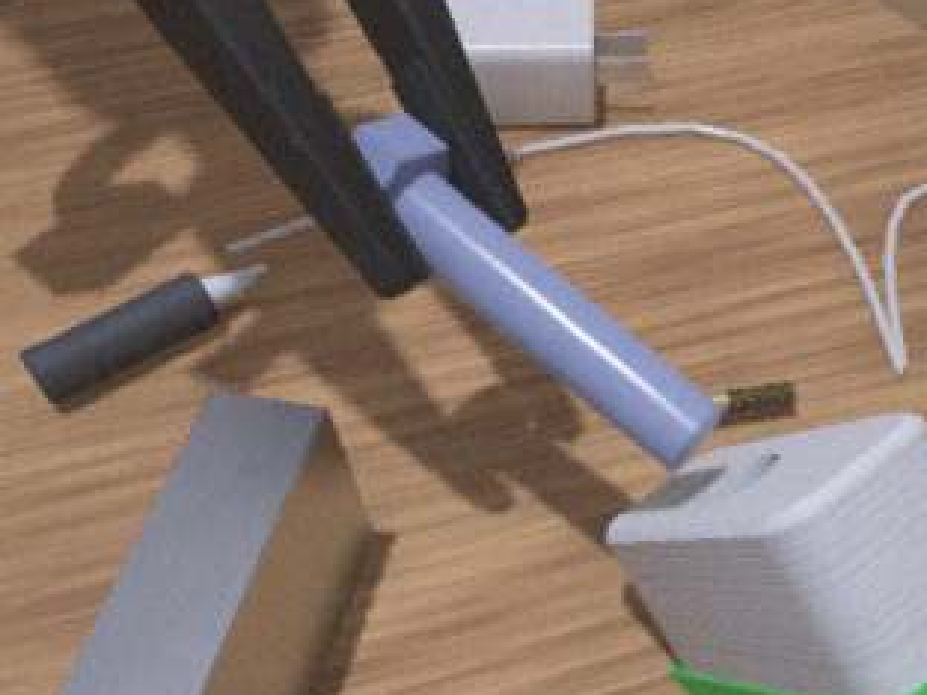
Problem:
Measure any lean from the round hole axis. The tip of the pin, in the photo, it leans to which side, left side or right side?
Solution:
right

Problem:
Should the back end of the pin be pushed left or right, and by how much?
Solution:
Right, 20°

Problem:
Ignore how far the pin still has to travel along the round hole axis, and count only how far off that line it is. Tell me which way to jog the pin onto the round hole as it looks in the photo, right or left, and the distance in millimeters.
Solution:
Right, 3.0 millimeters

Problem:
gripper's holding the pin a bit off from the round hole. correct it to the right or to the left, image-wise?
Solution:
to the right

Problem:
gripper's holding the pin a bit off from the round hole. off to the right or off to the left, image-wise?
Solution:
to the left

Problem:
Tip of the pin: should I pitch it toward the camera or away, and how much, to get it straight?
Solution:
Away, 19°

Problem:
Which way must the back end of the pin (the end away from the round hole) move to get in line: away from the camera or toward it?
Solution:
Toward it
